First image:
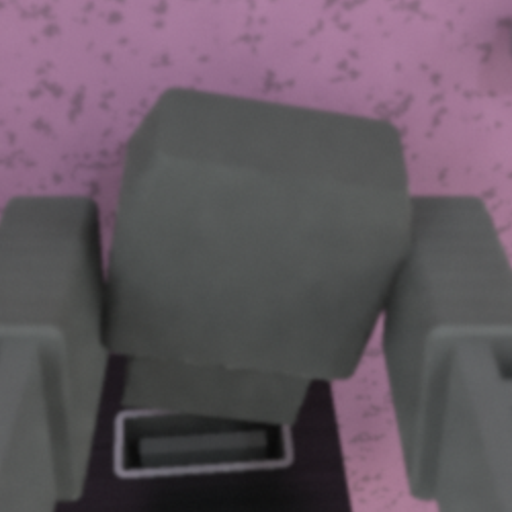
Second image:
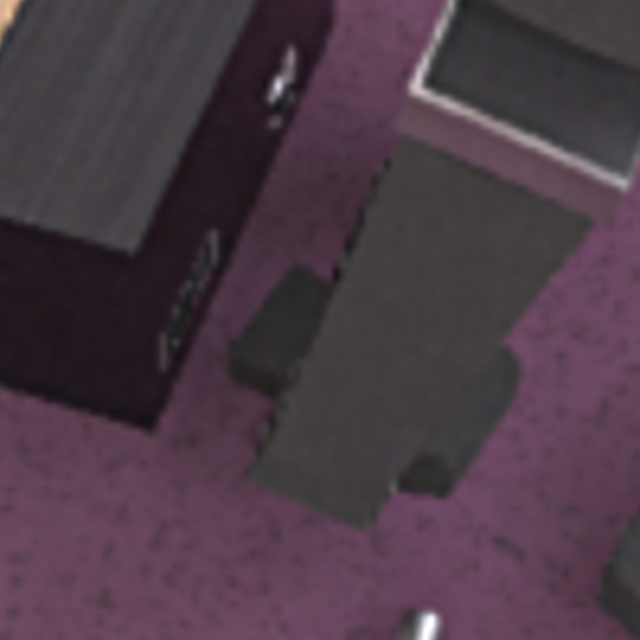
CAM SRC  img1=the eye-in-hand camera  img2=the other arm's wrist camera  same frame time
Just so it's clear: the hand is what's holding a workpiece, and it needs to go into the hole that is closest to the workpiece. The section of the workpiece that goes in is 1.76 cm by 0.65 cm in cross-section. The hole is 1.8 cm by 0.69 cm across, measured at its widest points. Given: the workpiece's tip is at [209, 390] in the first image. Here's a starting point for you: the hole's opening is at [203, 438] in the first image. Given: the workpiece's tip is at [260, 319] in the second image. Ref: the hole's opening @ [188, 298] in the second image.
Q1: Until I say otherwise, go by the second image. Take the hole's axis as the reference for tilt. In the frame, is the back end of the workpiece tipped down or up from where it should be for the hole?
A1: down

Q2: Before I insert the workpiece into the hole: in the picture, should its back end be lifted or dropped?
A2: Lifted

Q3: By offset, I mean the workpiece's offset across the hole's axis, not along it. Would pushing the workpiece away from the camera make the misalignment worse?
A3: No

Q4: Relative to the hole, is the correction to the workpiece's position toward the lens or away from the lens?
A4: Away from the lens

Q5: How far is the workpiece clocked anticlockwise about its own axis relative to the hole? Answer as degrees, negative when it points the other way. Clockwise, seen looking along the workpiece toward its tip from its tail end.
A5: -4

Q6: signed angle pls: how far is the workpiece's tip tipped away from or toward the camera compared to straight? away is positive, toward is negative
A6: +7°

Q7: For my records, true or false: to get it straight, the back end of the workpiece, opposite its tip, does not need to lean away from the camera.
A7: False
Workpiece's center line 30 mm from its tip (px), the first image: [270, 180]
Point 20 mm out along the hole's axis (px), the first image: [196, 322]
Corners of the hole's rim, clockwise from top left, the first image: [123, 417], [280, 406], [286, 460], [121, 471]
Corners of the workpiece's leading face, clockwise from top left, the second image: [293, 261], [292, 291], [226, 377], [226, 348]
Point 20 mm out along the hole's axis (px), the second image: [326, 338]
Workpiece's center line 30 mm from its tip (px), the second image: [453, 414]
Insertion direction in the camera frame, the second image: [-0.94, -0.30, 0.17]
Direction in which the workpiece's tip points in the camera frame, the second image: [-0.85, -0.46, 0.26]
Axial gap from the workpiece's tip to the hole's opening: 10.8 mm
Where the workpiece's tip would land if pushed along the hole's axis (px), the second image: [186, 297]
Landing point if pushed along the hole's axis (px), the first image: [211, 449]

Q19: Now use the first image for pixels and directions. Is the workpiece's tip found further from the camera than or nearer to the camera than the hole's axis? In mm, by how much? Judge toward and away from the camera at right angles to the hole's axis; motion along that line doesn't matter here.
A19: Nearer, 1.5 mm
